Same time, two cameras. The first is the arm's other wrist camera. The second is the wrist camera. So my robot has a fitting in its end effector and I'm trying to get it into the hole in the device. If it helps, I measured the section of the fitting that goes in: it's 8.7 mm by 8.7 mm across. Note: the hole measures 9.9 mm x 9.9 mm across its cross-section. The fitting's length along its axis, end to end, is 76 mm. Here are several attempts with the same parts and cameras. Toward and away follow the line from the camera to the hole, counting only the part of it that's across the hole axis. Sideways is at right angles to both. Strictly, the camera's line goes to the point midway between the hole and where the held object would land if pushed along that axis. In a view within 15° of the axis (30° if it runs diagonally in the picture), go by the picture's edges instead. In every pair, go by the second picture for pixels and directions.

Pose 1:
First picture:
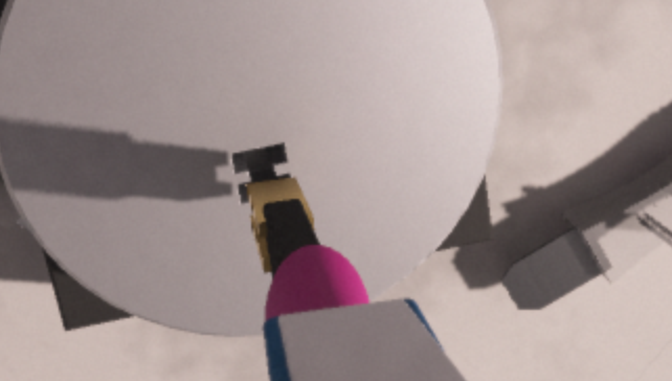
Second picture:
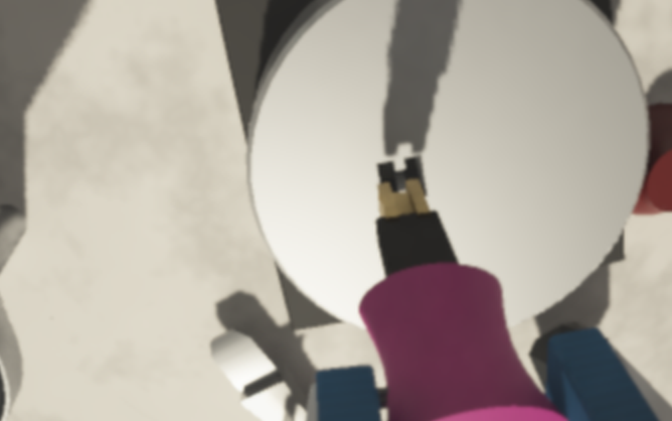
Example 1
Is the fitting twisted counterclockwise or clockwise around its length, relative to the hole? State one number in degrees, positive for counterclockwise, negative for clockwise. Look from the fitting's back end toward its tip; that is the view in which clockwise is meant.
-4

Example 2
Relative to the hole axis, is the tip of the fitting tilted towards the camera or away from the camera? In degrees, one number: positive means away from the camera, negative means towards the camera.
0

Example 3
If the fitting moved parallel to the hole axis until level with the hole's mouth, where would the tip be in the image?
[393, 183]

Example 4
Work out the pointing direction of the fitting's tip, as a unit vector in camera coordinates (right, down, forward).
[-0.05, -0.25, 0.97]

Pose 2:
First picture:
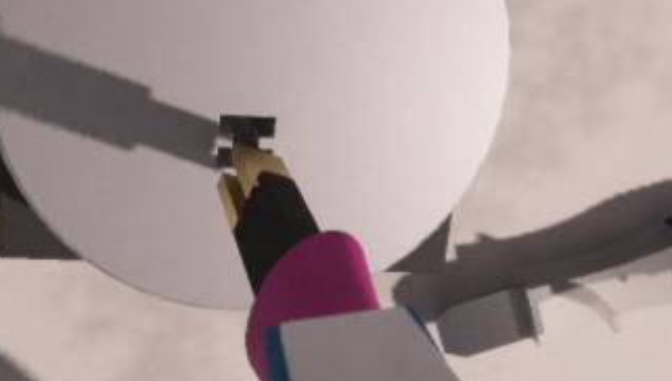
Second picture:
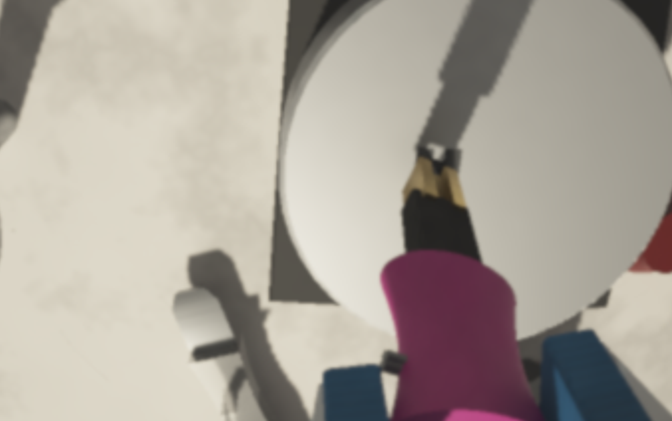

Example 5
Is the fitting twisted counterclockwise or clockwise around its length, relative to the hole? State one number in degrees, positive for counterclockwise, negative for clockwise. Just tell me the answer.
-18

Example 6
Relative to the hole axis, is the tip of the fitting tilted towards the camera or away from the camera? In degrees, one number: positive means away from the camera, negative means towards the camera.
-2

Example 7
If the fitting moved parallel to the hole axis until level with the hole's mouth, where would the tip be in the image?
[424, 169]

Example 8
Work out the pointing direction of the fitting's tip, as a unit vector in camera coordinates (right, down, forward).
[0.03, -0.31, 0.95]

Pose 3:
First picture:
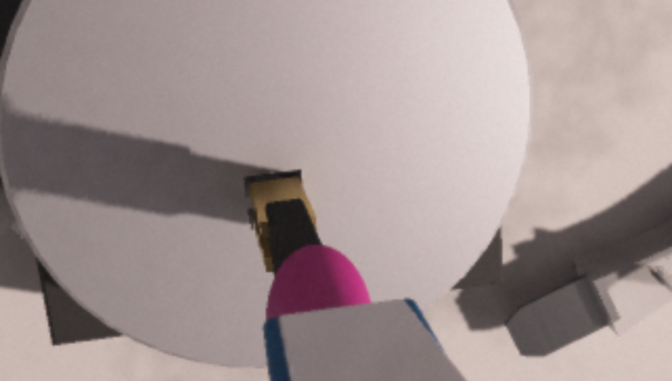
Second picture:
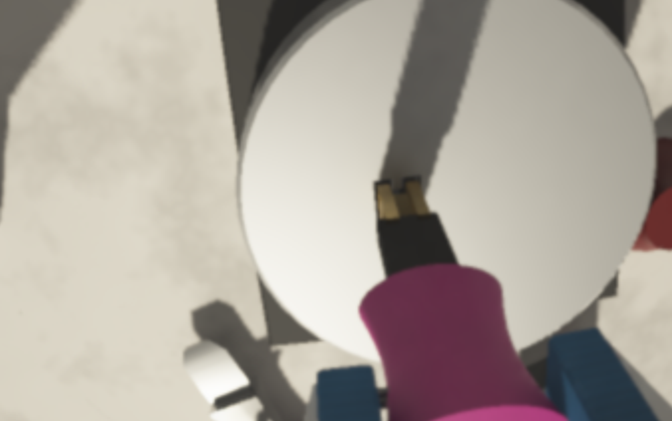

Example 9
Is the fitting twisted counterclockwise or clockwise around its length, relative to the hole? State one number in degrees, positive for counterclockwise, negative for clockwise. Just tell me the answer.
0

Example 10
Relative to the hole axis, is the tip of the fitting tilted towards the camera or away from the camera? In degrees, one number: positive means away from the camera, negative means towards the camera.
0

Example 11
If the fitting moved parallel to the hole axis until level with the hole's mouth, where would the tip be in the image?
[398, 199]

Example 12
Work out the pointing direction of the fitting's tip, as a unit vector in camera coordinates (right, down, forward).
[-0.05, -0.24, 0.97]

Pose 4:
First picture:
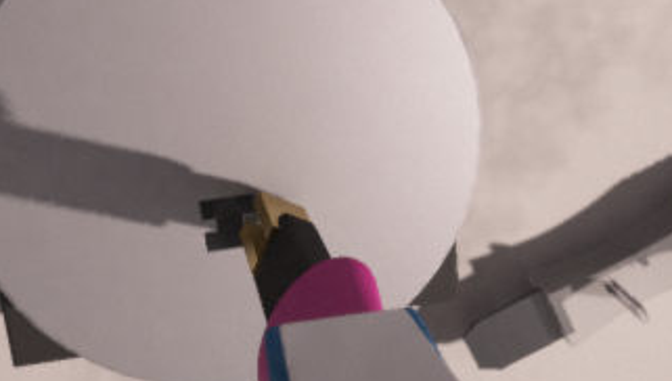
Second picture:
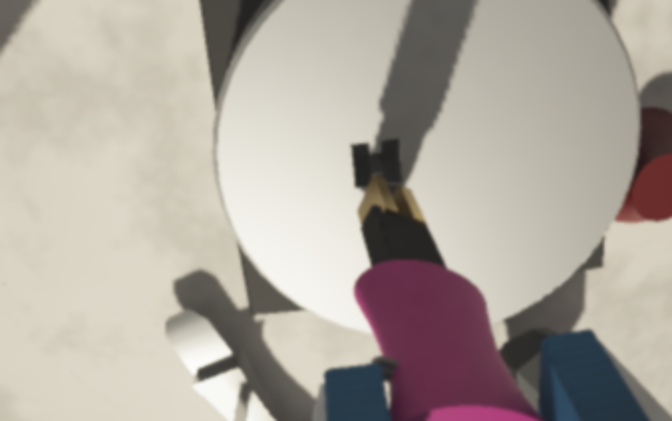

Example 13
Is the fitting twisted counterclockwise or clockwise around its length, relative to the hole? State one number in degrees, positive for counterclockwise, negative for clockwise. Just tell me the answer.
-30

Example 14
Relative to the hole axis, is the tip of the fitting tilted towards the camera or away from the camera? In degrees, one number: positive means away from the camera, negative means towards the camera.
0

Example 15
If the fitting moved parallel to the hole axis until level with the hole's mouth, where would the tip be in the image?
[382, 194]

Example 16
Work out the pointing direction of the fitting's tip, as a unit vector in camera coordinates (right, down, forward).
[-0.10, -0.25, 0.96]

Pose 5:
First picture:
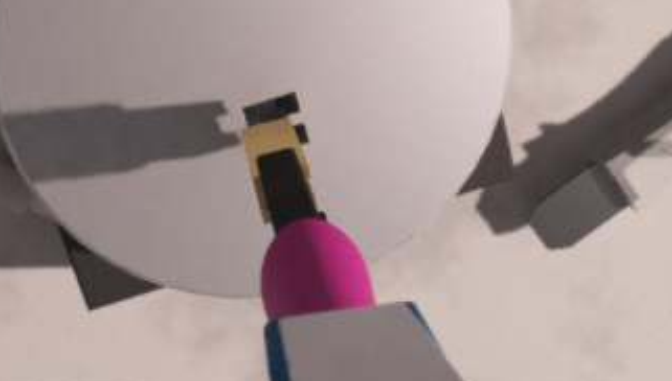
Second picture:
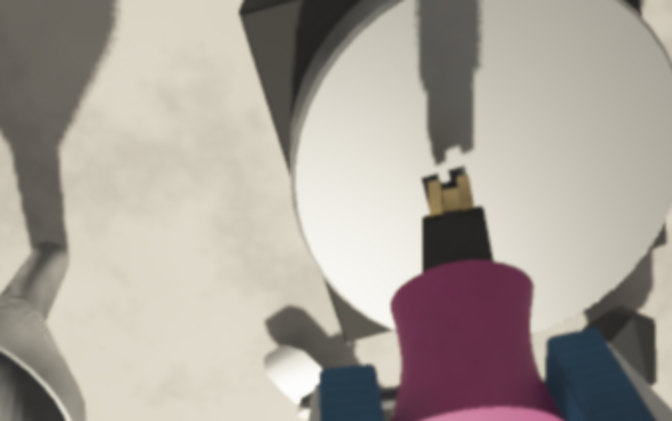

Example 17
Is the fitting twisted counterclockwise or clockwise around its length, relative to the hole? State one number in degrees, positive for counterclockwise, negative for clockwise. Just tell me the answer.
-2

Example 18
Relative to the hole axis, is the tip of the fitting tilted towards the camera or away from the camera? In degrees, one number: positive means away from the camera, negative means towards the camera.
5

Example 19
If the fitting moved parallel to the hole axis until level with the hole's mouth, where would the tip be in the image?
[445, 181]

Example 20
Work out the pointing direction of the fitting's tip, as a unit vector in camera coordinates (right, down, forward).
[0.10, -0.25, 0.96]
